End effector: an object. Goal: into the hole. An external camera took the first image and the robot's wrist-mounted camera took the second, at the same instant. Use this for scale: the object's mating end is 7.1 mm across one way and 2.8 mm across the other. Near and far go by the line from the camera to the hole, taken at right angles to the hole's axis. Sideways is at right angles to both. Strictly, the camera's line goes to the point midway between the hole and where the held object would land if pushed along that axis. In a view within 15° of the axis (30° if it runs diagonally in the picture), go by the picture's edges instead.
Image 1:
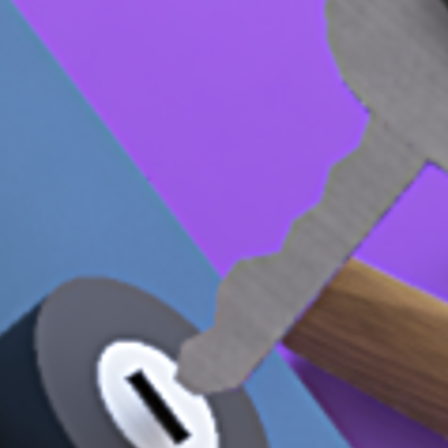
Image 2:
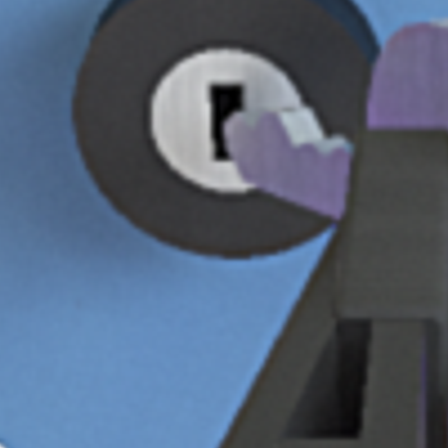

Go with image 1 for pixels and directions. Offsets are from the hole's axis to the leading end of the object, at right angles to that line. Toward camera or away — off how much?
1.2 mm away from the camera.
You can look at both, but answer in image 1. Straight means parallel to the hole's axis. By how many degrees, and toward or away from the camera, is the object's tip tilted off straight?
31 degrees, toward the camera.
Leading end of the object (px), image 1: (183,388)
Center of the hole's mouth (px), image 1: (158,407)
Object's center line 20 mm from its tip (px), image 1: (333,210)
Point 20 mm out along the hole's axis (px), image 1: (316,281)
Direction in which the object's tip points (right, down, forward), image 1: [-0.64, 0.77, 0.00]
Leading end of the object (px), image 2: (240,133)
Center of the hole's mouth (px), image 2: (228,121)
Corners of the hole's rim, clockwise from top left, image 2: (208,81), (243,81), (247,160), (212,160)
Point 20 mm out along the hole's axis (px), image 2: (202,224)
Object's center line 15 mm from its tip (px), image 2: (316,159)
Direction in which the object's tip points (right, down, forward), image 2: [-0.49, -0.19, 0.85]
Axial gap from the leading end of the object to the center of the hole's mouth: 2.4 mm
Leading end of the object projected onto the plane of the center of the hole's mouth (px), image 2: (242,121)
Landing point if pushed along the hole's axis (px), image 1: (165,403)
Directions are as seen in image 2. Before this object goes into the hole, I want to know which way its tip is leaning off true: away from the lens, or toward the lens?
Away from the lens
